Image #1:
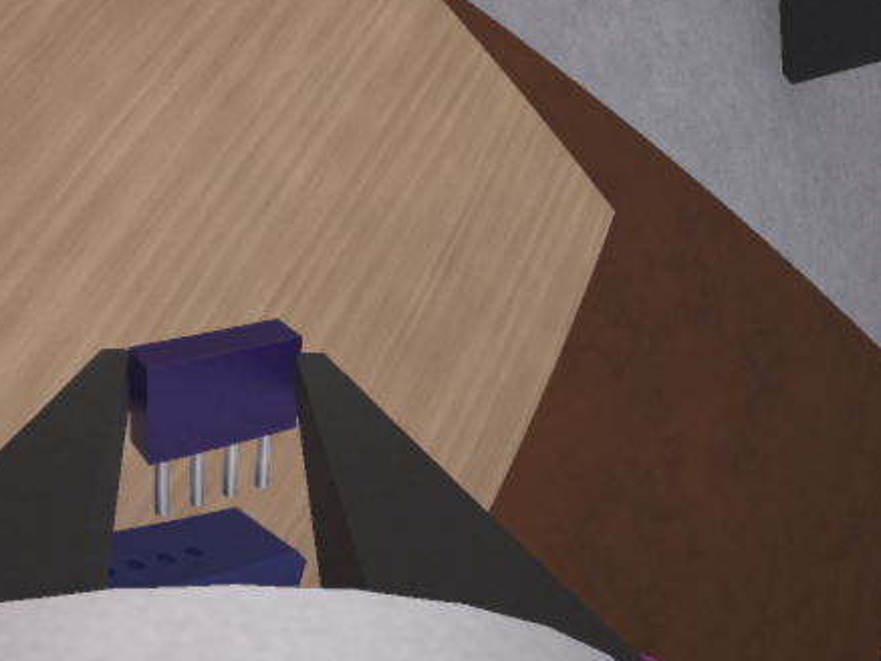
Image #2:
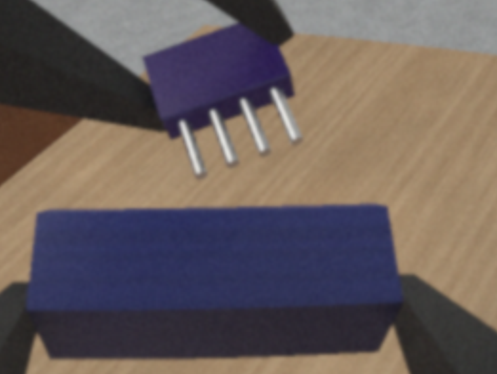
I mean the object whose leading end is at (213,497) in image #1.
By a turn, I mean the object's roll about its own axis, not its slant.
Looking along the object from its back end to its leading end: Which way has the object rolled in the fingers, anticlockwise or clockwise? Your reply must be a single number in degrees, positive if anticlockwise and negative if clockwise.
+26.6
